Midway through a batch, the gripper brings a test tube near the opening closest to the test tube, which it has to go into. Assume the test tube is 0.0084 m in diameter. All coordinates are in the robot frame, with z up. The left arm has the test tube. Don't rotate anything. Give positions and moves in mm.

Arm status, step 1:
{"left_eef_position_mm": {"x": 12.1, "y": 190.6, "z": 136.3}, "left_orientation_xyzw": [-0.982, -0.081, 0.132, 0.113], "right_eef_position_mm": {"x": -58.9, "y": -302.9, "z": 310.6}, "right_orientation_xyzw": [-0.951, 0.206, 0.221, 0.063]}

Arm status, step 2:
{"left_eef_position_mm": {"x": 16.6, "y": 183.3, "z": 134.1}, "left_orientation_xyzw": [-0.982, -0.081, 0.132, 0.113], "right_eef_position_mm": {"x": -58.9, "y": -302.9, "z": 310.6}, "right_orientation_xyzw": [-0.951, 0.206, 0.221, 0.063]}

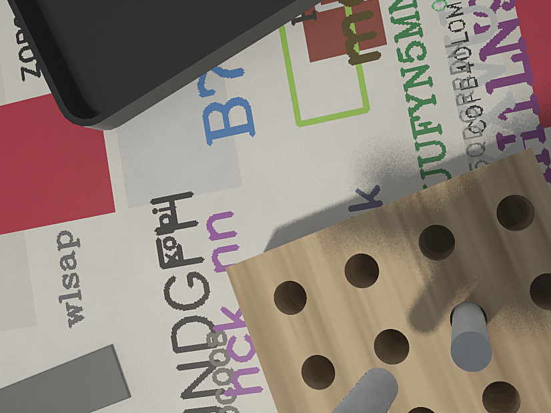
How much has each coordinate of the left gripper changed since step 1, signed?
{"x": 4.5, "y": -7.3, "z": -2.2}
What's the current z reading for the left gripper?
134.1 mm
